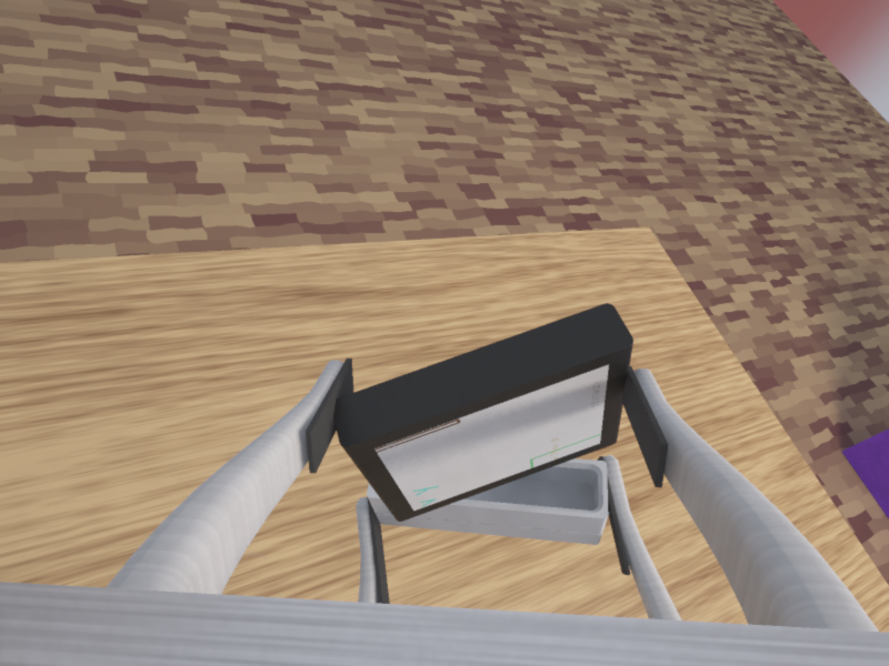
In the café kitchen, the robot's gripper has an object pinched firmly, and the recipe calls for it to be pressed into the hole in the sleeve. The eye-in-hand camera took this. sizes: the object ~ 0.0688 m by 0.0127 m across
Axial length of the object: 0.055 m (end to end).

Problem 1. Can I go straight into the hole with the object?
Not yet. Tilt the object's back end 4° to the right and 4° further from the camera, pivoting on its leading end. Roll it 24° clockwise, as seen from its back end. Shift the object 0.0048 m to the left and 0.0025 m further from the camera. Then push it straight in.
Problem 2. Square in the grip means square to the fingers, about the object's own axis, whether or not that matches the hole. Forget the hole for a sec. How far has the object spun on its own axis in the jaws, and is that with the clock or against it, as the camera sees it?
21 degrees against the clock
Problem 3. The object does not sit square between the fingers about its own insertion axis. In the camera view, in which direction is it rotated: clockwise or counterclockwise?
Counterclockwise
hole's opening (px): (486, 479)
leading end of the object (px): (501, 463)
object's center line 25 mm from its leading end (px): (493, 428)
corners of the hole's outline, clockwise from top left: (383, 451), (598, 468), (599, 509), (375, 489)
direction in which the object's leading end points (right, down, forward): [0.16, 0.54, 0.83]
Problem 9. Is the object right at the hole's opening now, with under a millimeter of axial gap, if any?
no
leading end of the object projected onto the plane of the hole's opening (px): (502, 485)
